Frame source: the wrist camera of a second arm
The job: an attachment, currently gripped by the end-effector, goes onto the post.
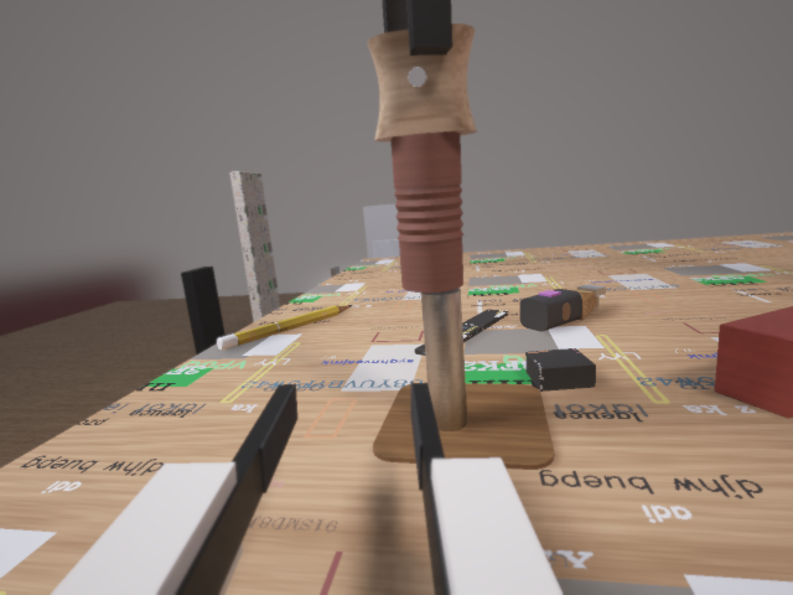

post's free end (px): (440, 290)
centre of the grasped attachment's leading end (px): (432, 285)
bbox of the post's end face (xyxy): [420, 286, 460, 295]
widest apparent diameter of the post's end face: 40 px
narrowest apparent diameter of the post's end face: 8 px
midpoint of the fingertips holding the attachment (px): (416, 66)
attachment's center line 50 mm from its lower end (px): (426, 158)
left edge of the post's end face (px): (420, 292)
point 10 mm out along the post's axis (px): (439, 266)
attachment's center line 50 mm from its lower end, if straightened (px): (424, 158)
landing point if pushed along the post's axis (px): (433, 291)
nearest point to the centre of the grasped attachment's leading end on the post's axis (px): (440, 284)

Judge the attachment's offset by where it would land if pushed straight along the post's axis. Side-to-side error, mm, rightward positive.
-3 mm

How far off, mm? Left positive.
3 mm

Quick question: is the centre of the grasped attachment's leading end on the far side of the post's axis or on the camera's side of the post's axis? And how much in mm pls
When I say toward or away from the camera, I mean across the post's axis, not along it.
Hard to tell from this view: probably between 9 mm to the camera's side and 2 mm to the far side. I'd look again from closer, or from another side.

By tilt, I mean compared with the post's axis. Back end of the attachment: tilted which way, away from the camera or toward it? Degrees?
Toward the camera, 2.7°

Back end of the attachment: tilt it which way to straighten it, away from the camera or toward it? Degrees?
Away from the camera, 2.7°
